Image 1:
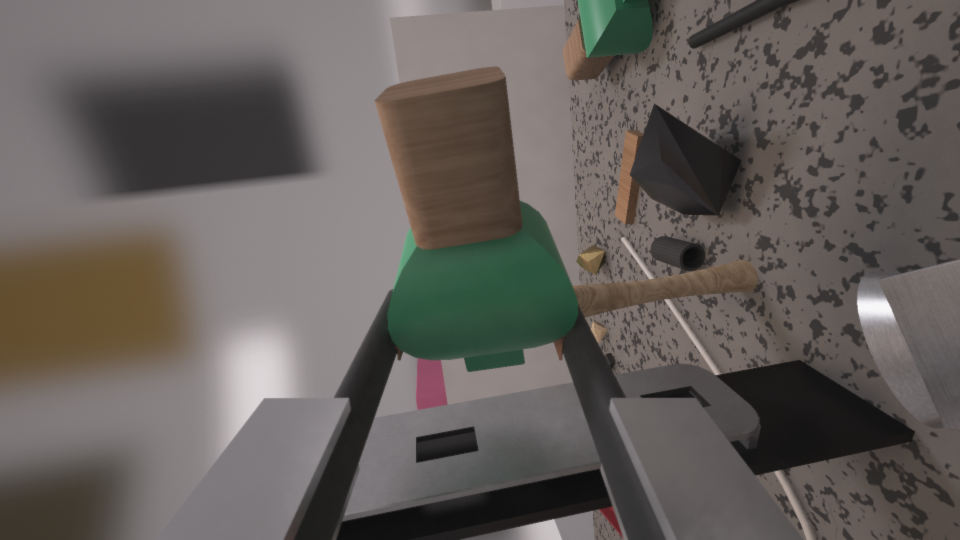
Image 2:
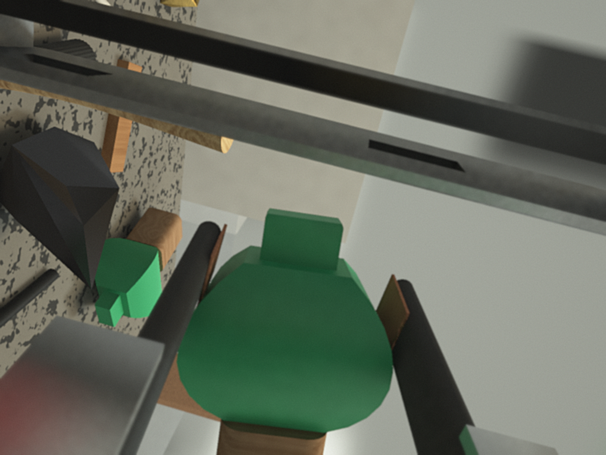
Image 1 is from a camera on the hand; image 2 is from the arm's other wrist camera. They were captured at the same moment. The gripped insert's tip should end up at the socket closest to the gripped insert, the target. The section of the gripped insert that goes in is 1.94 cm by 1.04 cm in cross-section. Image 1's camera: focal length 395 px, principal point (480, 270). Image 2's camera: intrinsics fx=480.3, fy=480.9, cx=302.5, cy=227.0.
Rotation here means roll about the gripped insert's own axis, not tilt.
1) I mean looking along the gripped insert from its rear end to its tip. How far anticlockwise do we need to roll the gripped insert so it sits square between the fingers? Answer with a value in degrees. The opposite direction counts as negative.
-2
